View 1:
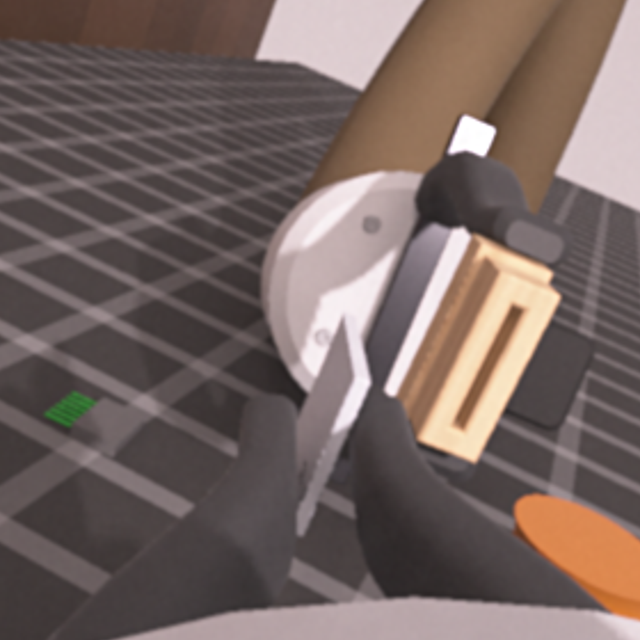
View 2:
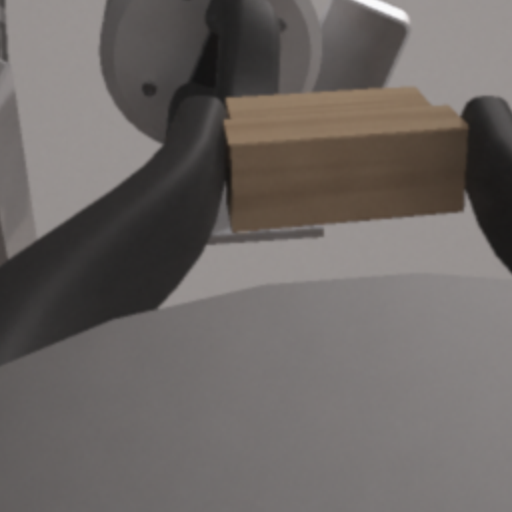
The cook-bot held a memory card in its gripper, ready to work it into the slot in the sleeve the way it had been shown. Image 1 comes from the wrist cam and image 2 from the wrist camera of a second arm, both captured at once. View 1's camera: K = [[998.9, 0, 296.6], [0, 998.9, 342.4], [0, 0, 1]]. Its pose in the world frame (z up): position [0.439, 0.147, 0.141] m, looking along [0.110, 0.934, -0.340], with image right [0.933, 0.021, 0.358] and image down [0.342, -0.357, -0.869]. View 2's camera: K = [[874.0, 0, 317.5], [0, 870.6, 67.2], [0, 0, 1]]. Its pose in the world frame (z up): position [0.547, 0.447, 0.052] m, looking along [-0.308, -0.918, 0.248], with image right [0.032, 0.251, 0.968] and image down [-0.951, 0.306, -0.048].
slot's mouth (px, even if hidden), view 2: [321, 121]
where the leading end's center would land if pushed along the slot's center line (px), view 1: [319, 359]
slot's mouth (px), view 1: [487, 370]
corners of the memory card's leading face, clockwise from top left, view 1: [343, 311], [355, 316], [300, 445], [288, 440]
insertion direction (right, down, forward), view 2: [0.18, 0.31, -0.93]
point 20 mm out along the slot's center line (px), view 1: [511, 412]
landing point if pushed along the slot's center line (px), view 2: [270, 265]
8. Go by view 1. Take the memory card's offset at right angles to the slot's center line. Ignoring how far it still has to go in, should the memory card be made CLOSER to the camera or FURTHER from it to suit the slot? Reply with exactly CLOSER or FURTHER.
FURTHER
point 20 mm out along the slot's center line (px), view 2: [302, 84]
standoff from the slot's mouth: 0.0105 m
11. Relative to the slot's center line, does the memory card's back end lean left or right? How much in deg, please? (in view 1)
0°
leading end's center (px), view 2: [263, 237]
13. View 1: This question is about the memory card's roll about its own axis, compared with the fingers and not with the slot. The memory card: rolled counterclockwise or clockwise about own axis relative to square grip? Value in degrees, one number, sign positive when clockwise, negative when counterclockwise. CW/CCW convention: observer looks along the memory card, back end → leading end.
21
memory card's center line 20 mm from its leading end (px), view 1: [325, 425]
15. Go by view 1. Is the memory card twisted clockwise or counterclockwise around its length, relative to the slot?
counterclockwise
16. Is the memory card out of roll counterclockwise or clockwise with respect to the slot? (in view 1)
counterclockwise
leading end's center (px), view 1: [321, 379]
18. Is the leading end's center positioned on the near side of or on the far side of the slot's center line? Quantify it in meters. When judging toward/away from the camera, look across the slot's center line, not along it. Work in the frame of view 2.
0.0236 m to the far side
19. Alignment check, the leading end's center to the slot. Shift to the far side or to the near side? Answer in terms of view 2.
near side
